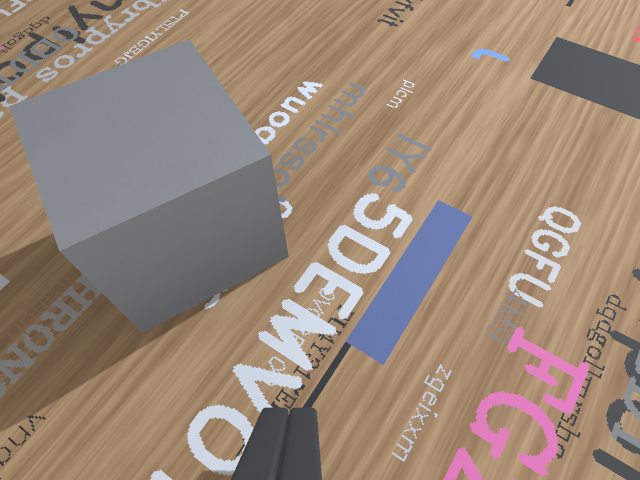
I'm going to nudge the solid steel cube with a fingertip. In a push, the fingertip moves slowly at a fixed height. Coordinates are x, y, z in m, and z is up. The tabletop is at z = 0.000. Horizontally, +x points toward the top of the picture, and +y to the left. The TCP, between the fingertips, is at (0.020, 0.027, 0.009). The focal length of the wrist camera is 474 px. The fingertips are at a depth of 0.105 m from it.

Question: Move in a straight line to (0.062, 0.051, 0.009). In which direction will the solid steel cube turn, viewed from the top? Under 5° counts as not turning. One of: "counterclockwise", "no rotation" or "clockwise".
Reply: no rotation

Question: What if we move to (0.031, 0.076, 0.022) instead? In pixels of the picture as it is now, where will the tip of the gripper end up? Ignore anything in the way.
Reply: (53, 363)
